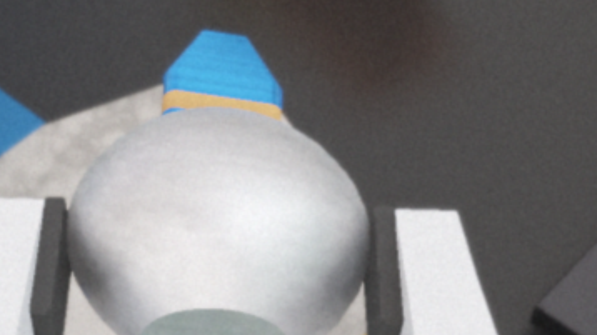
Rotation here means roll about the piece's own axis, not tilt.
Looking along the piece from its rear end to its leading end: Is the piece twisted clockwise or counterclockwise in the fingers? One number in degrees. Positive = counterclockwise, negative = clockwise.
-10
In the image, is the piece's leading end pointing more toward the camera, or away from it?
away
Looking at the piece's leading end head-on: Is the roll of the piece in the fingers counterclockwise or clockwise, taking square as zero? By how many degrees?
counterclockwise, 10°
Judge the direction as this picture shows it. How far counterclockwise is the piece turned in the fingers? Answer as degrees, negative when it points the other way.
-10
